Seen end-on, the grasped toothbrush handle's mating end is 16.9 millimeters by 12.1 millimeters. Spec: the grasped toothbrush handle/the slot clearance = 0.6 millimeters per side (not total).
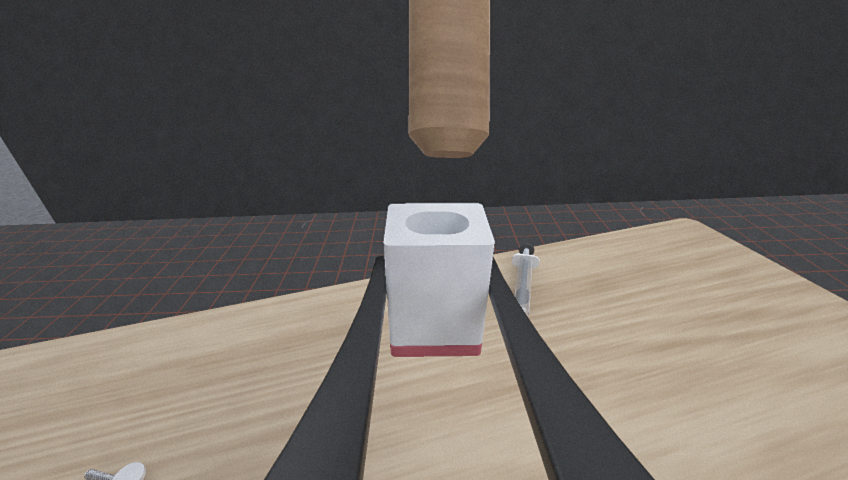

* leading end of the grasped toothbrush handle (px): (448, 154)
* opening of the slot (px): (437, 222)
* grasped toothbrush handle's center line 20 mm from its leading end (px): (449, 57)
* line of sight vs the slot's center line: 60.9°
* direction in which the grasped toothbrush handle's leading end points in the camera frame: [0.00, 1.00, 0.03]
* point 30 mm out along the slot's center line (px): (440, 111)
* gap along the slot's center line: 0.0249 m
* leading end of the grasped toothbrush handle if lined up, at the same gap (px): (439, 133)
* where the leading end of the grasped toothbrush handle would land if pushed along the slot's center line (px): (444, 253)
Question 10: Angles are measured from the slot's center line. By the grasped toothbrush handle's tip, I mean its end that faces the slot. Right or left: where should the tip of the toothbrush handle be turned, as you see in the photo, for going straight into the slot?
left
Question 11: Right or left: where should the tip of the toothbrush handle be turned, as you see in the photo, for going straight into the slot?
left
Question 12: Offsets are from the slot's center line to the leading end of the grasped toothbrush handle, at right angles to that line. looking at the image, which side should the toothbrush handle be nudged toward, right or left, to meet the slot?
left
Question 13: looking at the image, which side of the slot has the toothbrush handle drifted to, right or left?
right
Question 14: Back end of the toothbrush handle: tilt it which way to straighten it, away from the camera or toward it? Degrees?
Toward the camera, 30.2°
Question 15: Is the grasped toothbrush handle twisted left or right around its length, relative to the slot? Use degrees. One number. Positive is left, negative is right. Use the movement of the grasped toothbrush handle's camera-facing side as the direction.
-9.2
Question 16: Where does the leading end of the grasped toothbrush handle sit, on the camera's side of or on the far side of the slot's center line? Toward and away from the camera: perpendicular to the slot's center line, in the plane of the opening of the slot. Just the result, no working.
camera's side
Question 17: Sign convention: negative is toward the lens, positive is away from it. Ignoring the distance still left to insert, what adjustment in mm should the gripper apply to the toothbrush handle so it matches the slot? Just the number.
15.3
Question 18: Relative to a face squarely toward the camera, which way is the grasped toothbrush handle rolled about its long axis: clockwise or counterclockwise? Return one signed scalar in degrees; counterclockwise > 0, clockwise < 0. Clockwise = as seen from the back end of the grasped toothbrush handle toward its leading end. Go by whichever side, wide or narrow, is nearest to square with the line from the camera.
14.1
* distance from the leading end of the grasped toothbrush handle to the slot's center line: 0.0154 m
